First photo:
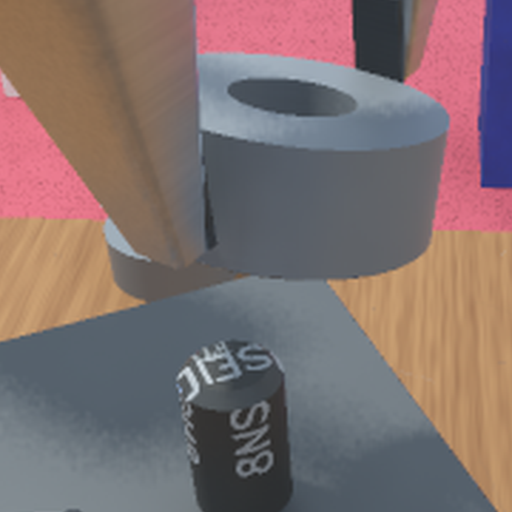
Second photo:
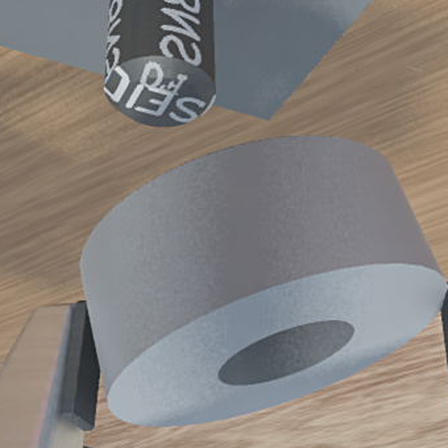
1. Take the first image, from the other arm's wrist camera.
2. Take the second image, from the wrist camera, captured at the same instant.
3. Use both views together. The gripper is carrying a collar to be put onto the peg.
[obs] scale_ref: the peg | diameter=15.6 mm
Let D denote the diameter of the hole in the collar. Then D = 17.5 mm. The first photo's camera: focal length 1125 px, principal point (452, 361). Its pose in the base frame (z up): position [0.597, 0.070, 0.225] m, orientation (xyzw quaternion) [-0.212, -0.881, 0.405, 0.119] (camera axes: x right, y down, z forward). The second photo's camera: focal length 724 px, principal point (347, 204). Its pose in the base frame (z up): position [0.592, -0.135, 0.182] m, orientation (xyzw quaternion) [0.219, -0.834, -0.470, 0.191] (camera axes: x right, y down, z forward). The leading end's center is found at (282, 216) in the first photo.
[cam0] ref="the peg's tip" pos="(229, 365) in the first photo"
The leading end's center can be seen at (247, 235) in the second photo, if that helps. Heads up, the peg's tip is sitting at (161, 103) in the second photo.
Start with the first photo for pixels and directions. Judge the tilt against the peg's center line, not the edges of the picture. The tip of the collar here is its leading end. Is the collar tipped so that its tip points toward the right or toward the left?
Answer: Its tip points toward the left.
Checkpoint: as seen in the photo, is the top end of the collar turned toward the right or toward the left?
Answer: right
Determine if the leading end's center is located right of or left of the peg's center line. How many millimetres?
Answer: 9 mm right
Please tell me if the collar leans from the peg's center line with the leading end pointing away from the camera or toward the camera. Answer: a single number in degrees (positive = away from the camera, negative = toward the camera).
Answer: -10.6
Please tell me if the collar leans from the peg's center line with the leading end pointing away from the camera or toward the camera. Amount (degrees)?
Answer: 10.6 degrees toward
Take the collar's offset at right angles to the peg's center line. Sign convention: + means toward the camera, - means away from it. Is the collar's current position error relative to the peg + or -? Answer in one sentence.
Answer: The error is -.
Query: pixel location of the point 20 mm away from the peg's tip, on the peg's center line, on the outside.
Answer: (216, 252)
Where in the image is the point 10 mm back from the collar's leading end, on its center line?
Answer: (288, 148)
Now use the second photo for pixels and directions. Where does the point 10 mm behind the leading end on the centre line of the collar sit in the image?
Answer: (269, 301)
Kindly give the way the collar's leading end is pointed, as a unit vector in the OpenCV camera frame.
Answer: [-0.35, -0.82, 0.45]
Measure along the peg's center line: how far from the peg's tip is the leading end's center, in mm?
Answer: 21 mm
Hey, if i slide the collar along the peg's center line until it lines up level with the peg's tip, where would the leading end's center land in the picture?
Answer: (241, 109)
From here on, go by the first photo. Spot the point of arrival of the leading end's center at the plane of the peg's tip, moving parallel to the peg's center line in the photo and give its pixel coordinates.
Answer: (290, 332)
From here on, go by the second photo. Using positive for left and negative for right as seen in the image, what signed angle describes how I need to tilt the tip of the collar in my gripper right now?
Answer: -13.7°
